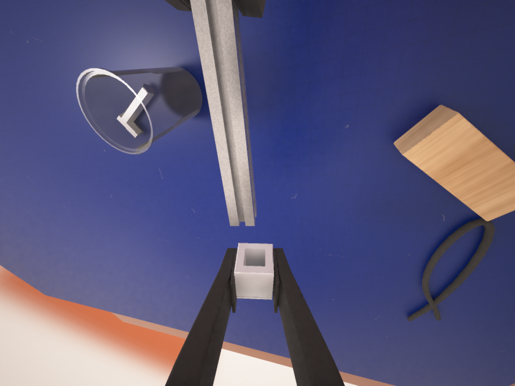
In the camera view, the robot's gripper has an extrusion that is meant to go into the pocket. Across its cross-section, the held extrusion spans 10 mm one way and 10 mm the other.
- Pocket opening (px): (254, 256)
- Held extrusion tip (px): (244, 218)
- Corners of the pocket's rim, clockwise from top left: (245, 248), (265, 248), (265, 266), (243, 265)
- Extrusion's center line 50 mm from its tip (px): (226, 83)
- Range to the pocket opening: 10.8 cm
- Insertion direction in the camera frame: [0.01, 0.84, 0.55]
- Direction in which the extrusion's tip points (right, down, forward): [0.08, 0.88, 0.47]
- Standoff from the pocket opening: 30.9 mm
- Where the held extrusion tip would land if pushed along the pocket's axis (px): (246, 264)
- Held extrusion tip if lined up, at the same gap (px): (254, 211)
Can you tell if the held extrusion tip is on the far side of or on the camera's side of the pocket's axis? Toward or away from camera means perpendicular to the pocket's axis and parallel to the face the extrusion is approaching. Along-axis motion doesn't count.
Camera's side
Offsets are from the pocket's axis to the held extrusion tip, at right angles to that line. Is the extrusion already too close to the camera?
Yes
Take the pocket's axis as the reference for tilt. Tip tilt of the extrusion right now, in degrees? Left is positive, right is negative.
-4°
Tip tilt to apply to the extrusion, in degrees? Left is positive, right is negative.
+4°
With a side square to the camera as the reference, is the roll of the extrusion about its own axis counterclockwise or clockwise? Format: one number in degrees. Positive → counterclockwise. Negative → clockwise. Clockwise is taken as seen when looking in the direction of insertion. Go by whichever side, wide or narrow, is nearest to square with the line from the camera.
-13
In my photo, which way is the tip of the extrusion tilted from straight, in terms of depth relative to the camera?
Toward the camera
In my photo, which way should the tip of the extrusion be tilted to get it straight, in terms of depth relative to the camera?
Away from the camera
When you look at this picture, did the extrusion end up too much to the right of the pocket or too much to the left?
left
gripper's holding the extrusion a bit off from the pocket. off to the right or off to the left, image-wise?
to the left
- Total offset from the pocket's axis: 6.4 mm
